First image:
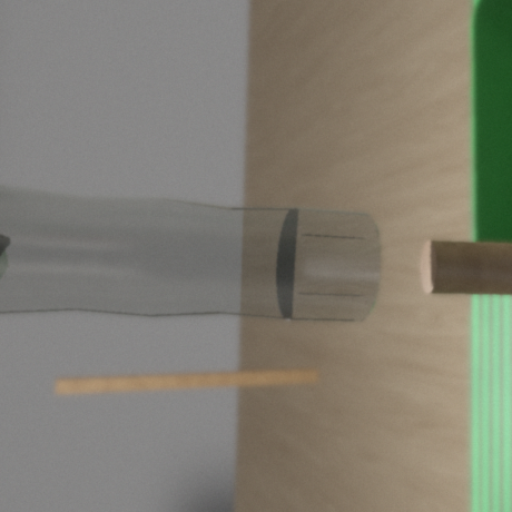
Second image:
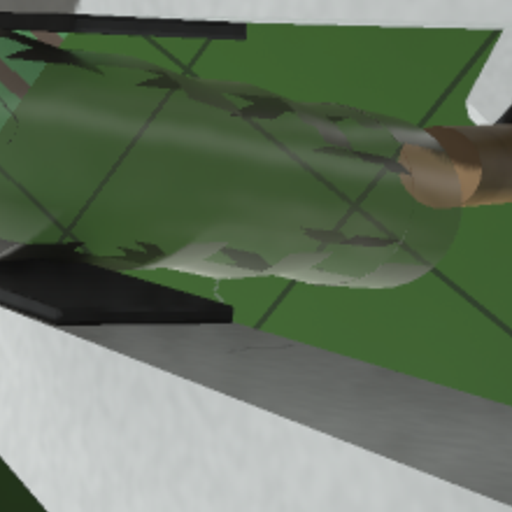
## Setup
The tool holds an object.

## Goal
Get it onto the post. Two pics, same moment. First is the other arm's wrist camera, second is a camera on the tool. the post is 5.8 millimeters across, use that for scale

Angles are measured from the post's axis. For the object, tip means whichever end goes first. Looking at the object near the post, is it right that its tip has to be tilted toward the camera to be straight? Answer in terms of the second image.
Yes
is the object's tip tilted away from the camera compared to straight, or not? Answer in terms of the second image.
yes
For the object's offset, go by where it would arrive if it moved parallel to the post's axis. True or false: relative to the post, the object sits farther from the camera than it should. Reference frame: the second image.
True
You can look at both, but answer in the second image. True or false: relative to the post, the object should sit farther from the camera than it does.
False
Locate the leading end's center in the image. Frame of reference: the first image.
(363, 266)
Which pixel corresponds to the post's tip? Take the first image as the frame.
(428, 266)
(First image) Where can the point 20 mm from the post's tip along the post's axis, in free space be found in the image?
(236, 261)
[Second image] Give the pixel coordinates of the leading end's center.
(373, 200)
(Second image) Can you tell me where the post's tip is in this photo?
(439, 167)
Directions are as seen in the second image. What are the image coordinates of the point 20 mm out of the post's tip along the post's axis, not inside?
(294, 175)
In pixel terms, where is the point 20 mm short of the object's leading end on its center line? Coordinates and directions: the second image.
(234, 180)
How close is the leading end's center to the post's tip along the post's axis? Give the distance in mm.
6.5 mm
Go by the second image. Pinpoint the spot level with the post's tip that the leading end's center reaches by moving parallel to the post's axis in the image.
(417, 197)
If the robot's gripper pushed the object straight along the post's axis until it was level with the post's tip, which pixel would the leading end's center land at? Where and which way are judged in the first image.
(420, 268)
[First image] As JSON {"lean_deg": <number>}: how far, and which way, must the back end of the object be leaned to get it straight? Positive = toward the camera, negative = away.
{"lean_deg": -7}
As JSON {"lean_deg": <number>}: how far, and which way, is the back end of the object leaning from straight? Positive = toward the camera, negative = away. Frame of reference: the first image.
{"lean_deg": 7}
